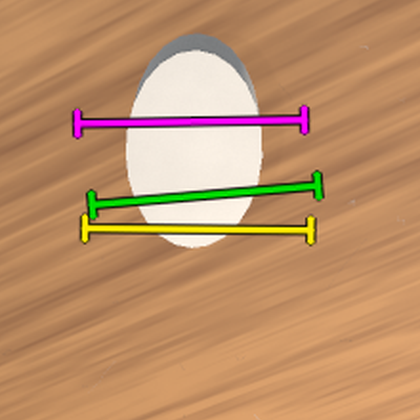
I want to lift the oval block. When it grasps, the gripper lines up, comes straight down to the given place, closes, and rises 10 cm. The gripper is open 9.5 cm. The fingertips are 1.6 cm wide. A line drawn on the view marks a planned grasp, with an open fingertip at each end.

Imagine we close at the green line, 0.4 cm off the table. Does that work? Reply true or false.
true
